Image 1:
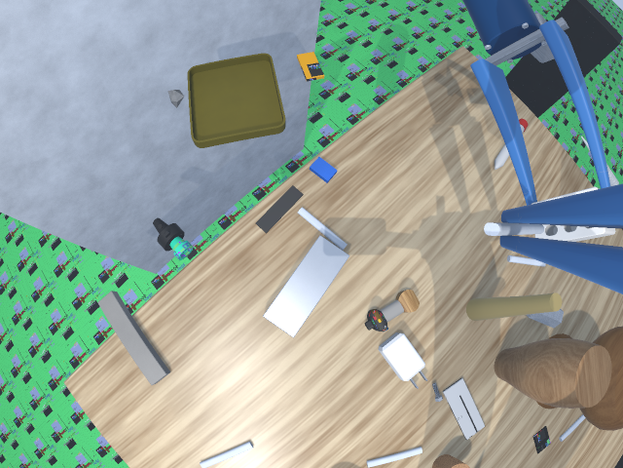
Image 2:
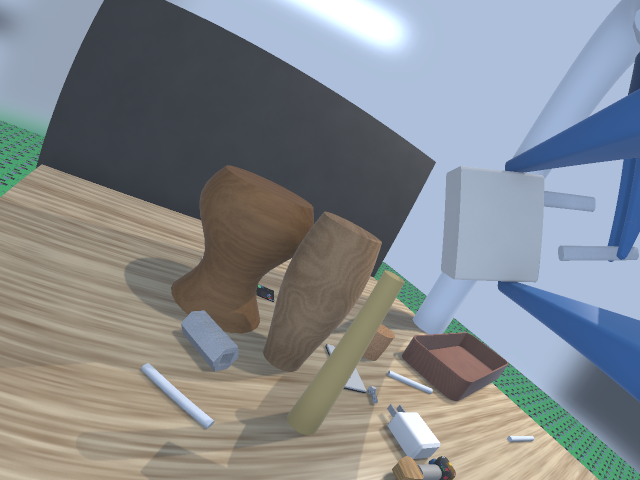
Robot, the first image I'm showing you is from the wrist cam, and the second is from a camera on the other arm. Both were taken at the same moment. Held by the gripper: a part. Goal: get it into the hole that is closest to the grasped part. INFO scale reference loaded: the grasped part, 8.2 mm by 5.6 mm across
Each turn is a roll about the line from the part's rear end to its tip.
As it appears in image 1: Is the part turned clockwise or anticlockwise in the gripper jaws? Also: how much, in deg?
Clockwise, 3°
